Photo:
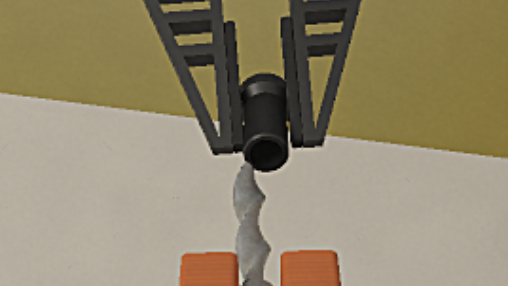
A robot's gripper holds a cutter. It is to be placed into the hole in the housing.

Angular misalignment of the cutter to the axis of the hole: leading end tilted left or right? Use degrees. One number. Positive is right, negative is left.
-2.5
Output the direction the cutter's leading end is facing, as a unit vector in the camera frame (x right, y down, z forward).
[-0.04, -0.61, 0.79]
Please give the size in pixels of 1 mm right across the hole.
5.1
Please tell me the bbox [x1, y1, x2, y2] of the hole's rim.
[249, 139, 283, 168]
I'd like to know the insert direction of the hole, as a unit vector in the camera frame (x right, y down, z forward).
[0.01, -0.62, 0.78]
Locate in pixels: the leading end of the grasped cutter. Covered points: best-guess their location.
[247, 175]
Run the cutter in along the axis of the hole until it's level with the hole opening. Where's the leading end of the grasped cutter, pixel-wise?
[247, 158]
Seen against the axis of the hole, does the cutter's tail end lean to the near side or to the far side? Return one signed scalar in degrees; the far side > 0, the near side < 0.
-0.8
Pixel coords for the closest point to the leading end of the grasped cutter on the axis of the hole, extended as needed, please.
[266, 171]
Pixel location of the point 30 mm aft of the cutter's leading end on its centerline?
[255, 274]
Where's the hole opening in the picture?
[266, 154]
